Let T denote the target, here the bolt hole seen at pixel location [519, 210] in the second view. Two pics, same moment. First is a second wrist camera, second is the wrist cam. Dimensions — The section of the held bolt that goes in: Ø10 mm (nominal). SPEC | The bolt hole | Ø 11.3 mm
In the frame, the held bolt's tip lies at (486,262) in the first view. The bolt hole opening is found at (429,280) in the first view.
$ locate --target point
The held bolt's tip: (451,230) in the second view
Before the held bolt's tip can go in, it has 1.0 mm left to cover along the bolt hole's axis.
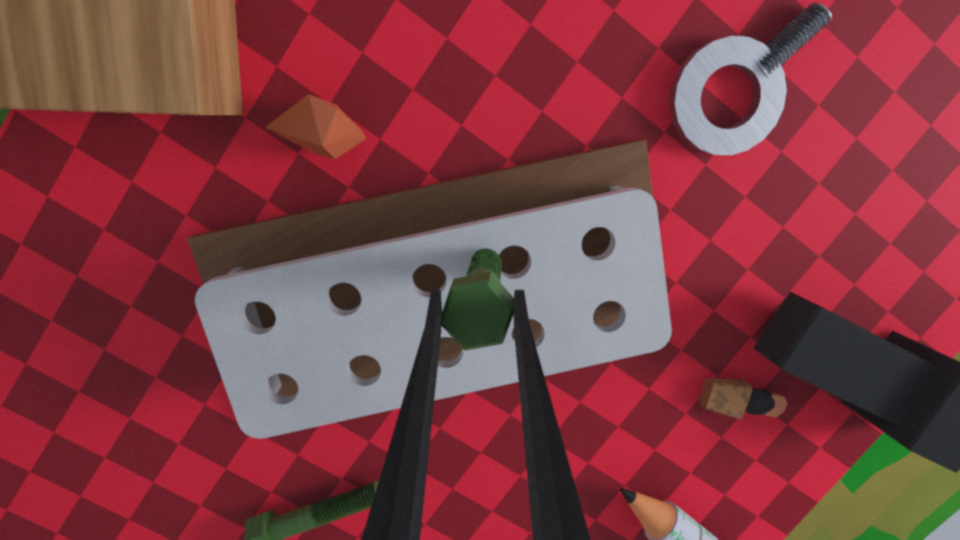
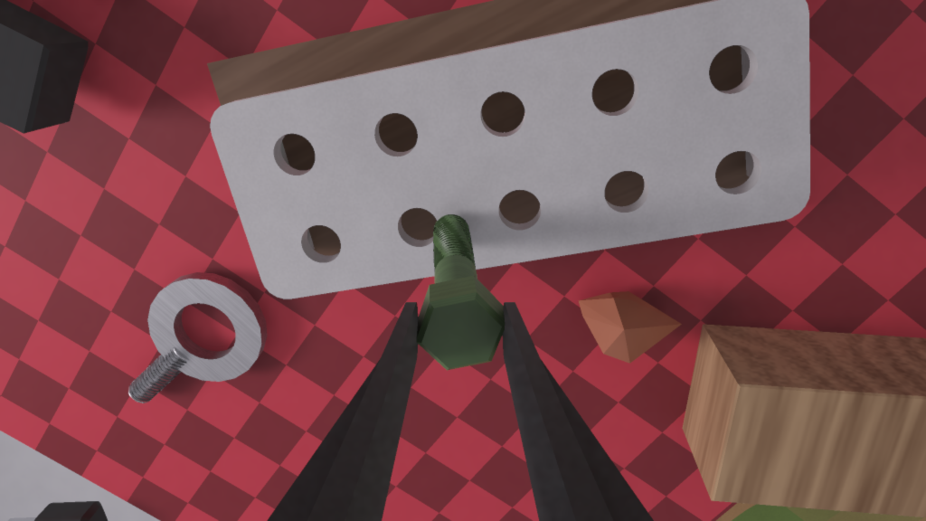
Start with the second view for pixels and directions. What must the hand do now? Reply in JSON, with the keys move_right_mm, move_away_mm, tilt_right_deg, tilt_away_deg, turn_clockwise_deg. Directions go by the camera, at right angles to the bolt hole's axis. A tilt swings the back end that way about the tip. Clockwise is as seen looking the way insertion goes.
{"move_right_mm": 17.6, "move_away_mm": -7.9, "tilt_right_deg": -7, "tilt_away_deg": -1, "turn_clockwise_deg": 0}
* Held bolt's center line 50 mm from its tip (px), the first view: (478,308)
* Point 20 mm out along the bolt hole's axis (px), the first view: (428,299)
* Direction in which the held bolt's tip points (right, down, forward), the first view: [0.05, -0.23, 0.97]
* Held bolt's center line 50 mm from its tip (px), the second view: (459,319)
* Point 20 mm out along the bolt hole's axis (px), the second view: (520,235)
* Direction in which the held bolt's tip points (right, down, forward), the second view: [-0.05, -0.40, 0.91]
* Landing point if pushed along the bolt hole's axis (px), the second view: (451,229)
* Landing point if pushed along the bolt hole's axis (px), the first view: (485,261)
